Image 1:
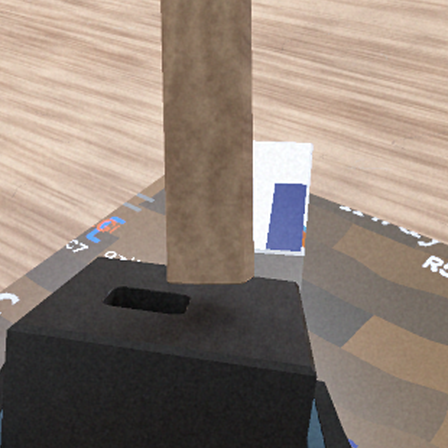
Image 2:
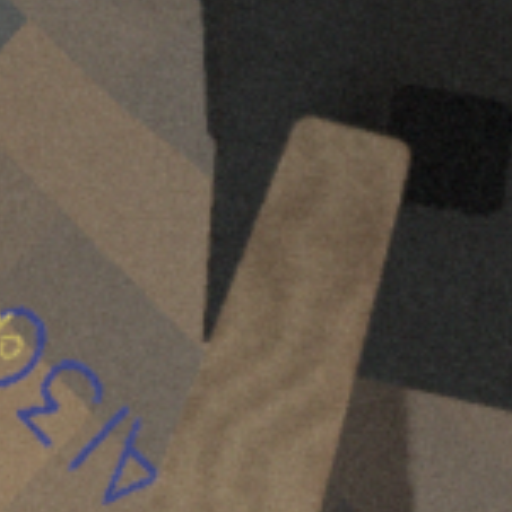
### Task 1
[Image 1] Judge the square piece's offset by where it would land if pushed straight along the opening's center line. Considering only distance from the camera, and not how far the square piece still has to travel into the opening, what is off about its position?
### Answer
It is too far from the camera
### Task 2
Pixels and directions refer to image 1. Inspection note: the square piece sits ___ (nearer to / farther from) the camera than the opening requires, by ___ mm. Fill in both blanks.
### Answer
Farther from, 2.2 mm
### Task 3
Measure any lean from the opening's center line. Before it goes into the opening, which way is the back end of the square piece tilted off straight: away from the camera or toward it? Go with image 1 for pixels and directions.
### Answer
The back end is tilted 6.7° away from the camera.
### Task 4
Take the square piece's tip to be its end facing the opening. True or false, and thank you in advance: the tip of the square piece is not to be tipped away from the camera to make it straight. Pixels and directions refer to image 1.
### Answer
False
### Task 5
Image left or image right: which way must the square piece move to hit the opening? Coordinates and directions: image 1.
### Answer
Image left
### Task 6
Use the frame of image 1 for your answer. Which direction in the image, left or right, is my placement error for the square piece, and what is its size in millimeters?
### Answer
Right, 8.6 mm
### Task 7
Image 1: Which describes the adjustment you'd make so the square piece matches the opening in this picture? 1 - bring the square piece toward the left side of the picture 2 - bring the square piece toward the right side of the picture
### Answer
1
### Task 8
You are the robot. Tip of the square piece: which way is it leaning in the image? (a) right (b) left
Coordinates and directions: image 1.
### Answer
a
